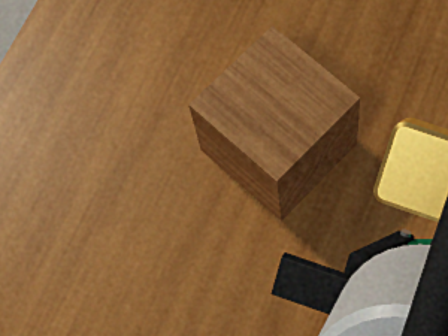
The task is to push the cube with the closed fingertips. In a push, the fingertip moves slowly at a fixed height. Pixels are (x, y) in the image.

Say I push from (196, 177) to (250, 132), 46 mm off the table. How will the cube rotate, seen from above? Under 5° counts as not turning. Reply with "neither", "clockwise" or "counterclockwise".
neither
